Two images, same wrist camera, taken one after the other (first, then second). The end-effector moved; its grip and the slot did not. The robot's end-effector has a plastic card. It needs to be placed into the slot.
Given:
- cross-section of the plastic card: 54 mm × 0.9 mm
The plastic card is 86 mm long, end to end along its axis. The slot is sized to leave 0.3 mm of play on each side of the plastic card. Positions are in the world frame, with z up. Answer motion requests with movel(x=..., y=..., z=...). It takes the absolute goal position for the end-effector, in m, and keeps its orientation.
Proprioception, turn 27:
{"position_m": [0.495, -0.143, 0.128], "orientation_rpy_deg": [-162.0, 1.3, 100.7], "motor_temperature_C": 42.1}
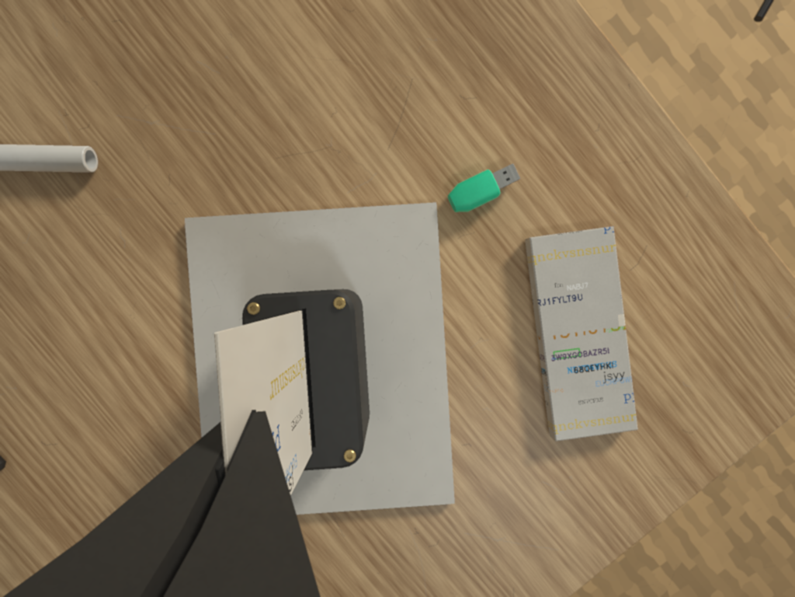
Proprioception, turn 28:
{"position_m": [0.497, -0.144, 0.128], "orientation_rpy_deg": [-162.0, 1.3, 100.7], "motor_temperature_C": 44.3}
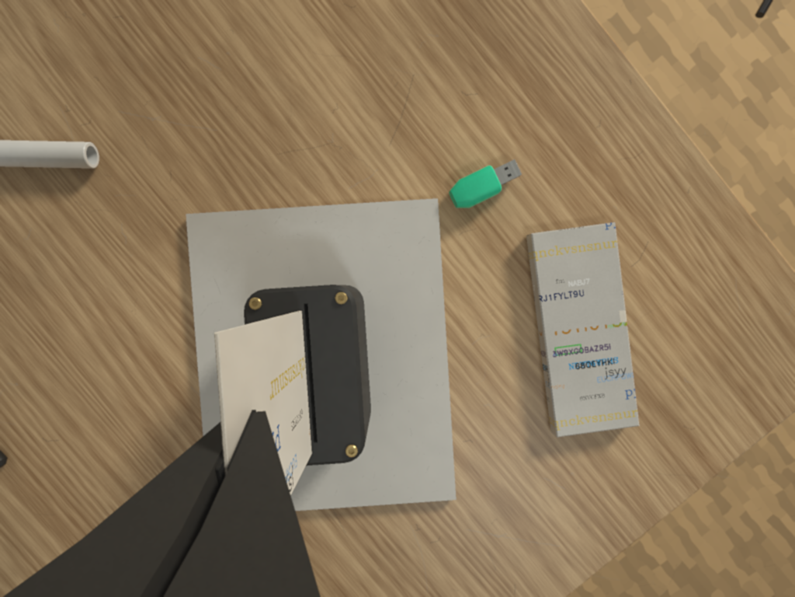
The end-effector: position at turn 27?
[0.495, -0.143, 0.128]
